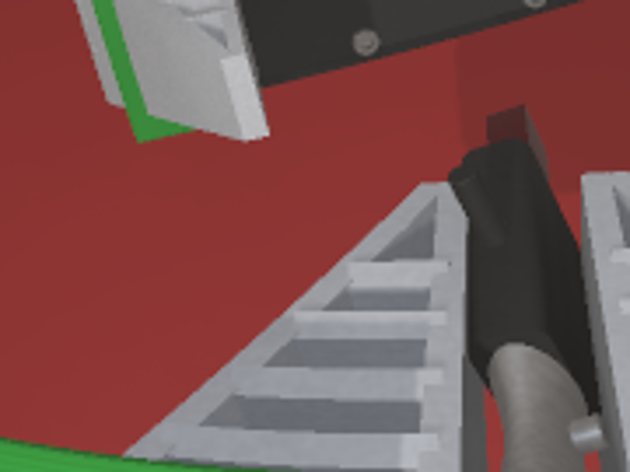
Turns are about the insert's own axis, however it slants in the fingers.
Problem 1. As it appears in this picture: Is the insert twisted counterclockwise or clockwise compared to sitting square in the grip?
Counterclockwise
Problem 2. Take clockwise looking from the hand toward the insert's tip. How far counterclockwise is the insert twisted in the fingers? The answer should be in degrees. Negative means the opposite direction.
18
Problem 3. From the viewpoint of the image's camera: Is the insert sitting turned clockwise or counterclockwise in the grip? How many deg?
Counterclockwise, 18°
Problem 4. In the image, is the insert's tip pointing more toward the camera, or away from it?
Away
